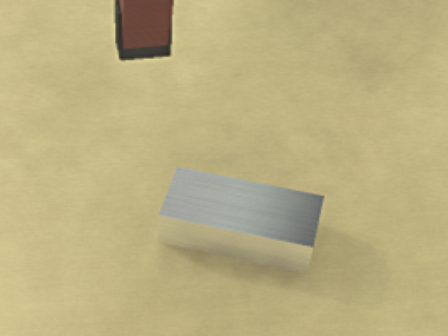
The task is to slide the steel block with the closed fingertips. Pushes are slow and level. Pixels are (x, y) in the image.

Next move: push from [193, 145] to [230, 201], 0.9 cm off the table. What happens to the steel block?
It slides, and turns counterclockwise by about 25° (seen from above).
